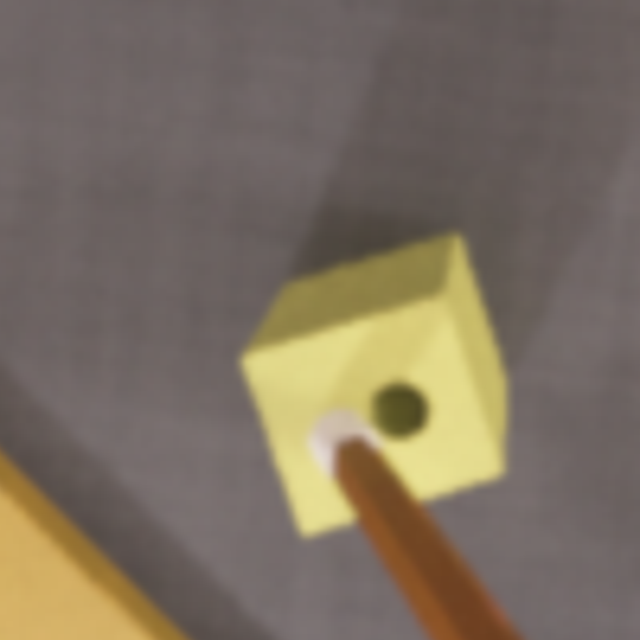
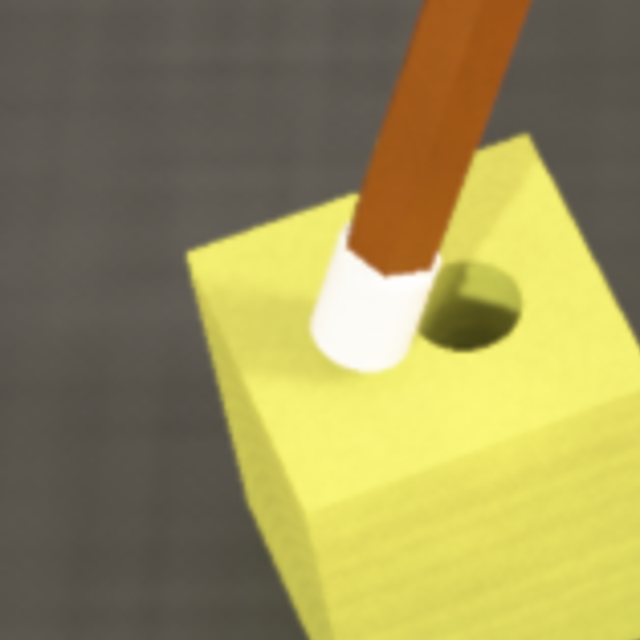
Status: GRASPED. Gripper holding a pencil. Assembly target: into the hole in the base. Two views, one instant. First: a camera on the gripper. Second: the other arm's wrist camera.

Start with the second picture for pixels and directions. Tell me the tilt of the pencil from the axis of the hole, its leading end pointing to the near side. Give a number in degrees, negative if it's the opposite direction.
+1
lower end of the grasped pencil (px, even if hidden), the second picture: (358, 339)
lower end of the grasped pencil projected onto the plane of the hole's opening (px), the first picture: (338, 431)
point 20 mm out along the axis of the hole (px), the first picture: (385, 468)
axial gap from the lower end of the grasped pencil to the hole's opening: 1.0 mm
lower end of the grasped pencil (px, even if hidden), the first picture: (337, 434)
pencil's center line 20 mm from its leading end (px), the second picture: (418, 166)
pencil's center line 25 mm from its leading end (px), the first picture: (379, 497)
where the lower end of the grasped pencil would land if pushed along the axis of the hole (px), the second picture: (359, 347)
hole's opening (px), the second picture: (466, 306)
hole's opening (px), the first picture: (399, 411)
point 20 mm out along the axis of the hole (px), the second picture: (442, 143)
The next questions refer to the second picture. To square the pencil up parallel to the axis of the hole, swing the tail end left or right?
left
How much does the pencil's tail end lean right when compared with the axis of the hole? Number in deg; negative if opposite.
+19
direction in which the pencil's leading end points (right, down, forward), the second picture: [-0.34, 0.57, 0.75]
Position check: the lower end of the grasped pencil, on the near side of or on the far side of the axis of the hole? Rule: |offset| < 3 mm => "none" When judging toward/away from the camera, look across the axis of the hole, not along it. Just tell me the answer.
none
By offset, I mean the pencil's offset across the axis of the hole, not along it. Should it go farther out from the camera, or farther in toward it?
Farther out from the camera, 2.2 mm.
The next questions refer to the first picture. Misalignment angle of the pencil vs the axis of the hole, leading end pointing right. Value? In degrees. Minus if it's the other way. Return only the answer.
-17
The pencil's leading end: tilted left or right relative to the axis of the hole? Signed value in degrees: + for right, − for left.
-17
